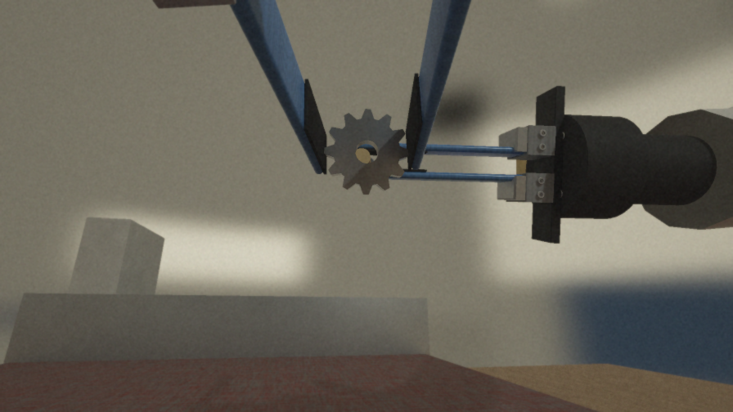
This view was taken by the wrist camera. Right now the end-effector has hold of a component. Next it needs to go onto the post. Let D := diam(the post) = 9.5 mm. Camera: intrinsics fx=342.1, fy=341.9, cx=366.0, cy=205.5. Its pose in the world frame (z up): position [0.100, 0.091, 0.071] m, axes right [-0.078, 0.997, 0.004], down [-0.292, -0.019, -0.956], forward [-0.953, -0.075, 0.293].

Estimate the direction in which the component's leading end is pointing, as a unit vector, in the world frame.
[-0.94, -0.11, 0.31]
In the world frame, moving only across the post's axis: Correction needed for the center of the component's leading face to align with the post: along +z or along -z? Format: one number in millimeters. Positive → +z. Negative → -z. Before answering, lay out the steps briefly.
Move right ≈ -3.3 mm, along [-0.05, 1.00, 0.00]
Move down in the image ≈ -2.2 mm, along [-0.31, -0.02, -0.95]
z: -3.3 × 0.0 + -2.2 × -0.95 = 2.1 mm
Final answer: 2.1
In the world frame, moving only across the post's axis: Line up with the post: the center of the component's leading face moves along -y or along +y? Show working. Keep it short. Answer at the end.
Move right ≈ -3.3 mm, along [-0.05, 1.00, 0.00]
Move down in the image ≈ -2.2 mm, along [-0.31, -0.02, -0.95]
y: -3.3 × 1.0 + -2.2 × -0.02 = -3.3 mm
Final answer: -y
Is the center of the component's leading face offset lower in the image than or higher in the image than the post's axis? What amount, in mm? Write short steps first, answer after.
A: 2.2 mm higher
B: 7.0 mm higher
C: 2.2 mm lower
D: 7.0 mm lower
Leading end at [366, 154], post at [361, 157]
Gap along the axis ≈ 26.7 mm
Pushed straight on, it lands at [367, 161]
Its miss has a component of 4.1 px down in the image
Scale that way ≈ 1.86 px/mm
Offset = 4.1 / 1.86 = 2.2 mm
Final answer: C
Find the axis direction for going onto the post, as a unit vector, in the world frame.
[-0.95, -0.05, 0.32]
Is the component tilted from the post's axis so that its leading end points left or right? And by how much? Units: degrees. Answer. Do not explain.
Left, 3 deg
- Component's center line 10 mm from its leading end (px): [366, 151]
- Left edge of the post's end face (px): [352, 157]
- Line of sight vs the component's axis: 8 deg
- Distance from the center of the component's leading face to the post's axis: 3.9 mm
